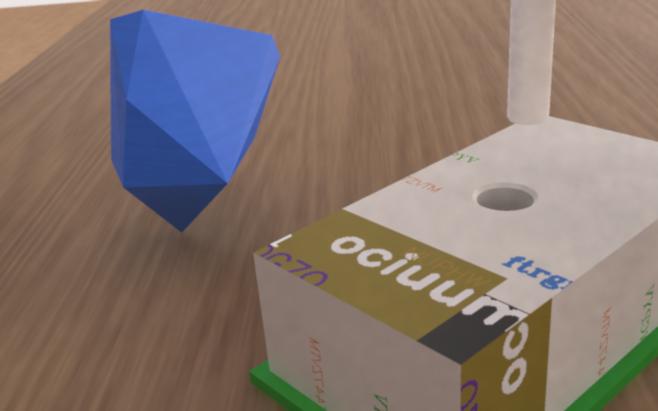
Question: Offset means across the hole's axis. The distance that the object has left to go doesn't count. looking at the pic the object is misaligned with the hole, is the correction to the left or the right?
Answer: to the left
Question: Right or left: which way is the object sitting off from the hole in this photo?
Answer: right
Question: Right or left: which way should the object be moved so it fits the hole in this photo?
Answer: left
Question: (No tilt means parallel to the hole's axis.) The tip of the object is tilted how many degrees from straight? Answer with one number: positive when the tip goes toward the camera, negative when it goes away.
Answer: +2°
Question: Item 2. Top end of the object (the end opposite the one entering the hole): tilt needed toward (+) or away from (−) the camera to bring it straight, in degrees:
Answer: 2°
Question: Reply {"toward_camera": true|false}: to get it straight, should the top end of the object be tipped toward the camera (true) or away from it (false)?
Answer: {"toward_camera": true}
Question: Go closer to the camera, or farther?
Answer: Closer.
